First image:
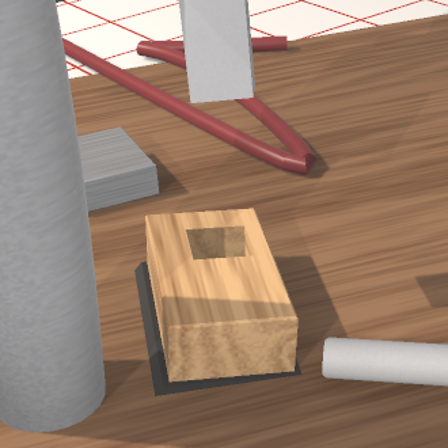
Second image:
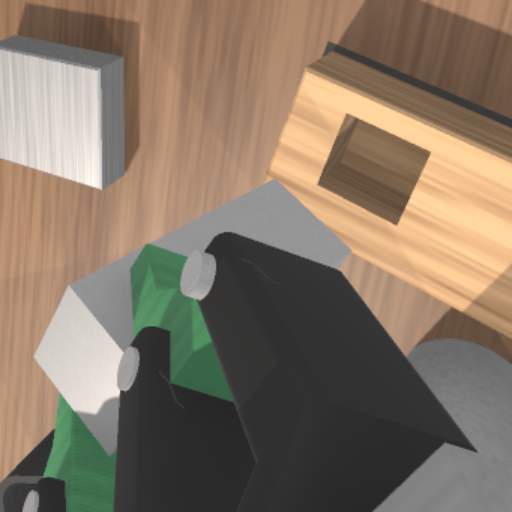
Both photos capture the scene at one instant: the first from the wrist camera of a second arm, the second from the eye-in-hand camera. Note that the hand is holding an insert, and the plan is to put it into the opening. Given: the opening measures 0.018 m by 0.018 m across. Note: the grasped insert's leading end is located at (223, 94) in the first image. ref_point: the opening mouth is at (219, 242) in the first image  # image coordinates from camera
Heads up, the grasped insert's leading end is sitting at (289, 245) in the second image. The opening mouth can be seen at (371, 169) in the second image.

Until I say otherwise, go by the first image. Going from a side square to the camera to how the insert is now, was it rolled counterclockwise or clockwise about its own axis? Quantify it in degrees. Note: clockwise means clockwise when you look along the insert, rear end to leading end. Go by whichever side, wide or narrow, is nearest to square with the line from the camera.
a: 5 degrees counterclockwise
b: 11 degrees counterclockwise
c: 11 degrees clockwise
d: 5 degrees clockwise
d

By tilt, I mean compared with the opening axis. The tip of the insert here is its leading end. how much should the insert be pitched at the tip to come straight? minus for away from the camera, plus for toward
-10°

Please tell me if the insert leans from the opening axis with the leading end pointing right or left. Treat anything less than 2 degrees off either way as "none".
Right

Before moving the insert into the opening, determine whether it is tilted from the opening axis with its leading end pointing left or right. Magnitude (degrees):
Right, 7 degrees

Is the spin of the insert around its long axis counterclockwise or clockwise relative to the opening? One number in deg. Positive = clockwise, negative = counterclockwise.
12

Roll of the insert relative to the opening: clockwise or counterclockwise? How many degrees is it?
Clockwise, 12 degrees

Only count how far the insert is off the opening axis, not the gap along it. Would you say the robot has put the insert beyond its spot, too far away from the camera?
Yes

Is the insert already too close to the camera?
No

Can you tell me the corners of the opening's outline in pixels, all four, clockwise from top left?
(185, 229), (244, 225), (255, 255), (193, 259)

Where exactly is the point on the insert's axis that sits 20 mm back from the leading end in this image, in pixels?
(215, 14)

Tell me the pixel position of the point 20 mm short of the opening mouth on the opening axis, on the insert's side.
(220, 179)

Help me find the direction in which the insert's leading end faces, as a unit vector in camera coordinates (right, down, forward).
[0.10, 0.88, 0.47]

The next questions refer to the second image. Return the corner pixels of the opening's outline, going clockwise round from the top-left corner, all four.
(346, 112), (431, 152), (396, 225), (316, 184)

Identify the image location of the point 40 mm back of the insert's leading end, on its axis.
(118, 353)

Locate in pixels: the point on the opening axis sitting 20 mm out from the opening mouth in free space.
(340, 202)

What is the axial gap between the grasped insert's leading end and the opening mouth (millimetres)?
44 mm

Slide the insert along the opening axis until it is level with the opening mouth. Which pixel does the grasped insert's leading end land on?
(368, 163)

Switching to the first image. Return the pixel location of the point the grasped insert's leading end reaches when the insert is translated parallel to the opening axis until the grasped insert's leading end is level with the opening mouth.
(221, 240)

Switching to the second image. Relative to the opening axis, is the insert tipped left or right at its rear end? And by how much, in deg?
Left, 12 degrees

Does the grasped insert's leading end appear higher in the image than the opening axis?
Yes

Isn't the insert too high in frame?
Yes
